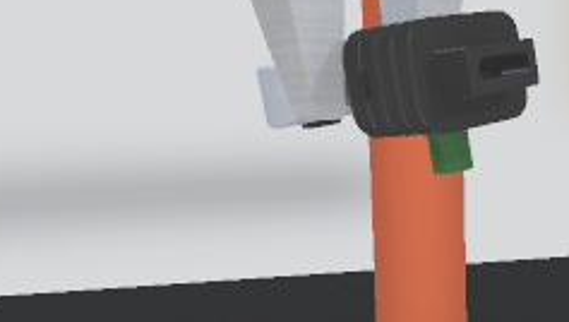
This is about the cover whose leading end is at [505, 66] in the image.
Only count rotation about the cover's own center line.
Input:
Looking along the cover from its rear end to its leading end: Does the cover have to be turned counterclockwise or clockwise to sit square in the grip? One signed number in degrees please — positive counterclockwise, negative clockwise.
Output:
8
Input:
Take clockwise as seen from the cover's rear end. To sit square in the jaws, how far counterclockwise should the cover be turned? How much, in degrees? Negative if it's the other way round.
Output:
8
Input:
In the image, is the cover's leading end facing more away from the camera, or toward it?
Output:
Toward
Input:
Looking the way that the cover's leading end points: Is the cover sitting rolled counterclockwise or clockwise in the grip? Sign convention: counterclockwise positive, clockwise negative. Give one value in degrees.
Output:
-8
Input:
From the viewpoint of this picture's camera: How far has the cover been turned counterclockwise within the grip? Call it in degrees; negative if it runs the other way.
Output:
8
